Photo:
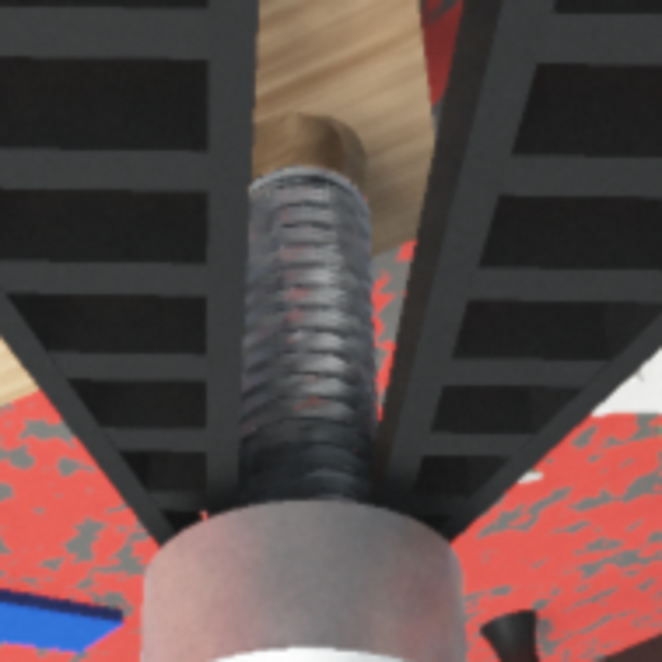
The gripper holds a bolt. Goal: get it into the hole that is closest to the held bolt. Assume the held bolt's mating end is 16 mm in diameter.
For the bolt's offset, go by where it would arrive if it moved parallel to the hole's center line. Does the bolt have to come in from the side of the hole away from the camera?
No
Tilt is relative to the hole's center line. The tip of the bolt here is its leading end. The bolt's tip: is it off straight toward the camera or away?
Away, by 9°.
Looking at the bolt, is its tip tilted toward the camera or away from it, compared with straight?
away
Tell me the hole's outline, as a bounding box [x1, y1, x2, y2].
[201, 128, 348, 246]
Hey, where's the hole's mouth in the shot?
[275, 190]
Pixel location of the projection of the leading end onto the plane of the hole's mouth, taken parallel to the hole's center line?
[278, 153]
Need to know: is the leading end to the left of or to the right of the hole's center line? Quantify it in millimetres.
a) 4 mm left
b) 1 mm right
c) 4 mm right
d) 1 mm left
b
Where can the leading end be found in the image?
[297, 222]
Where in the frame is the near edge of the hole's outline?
[259, 136]
